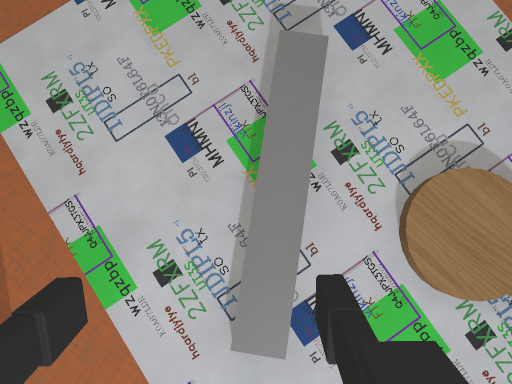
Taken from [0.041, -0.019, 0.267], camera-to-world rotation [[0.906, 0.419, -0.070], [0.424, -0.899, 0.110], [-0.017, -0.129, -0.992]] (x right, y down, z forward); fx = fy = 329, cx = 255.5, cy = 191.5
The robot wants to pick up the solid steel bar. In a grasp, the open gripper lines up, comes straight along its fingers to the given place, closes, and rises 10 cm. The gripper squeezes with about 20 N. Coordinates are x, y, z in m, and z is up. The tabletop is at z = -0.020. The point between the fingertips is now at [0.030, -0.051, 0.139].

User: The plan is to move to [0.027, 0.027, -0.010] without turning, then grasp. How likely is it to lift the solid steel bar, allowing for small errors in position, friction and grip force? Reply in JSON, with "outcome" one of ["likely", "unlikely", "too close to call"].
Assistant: {"outcome": "too close to call"}

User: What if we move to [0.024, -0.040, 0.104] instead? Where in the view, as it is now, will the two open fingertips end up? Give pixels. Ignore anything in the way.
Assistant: [125, 259] and [302, 257]

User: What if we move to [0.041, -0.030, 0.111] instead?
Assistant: [159, 258] and [345, 255]

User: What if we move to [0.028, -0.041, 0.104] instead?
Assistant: [130, 266] and [307, 264]

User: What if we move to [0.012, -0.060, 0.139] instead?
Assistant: [33, 301] and [262, 299]

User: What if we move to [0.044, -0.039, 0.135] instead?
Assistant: [137, 286] and [359, 284]

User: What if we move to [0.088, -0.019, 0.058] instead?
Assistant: [260, 268] and [400, 266]

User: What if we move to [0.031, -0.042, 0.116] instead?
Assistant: [124, 272] and [316, 270]
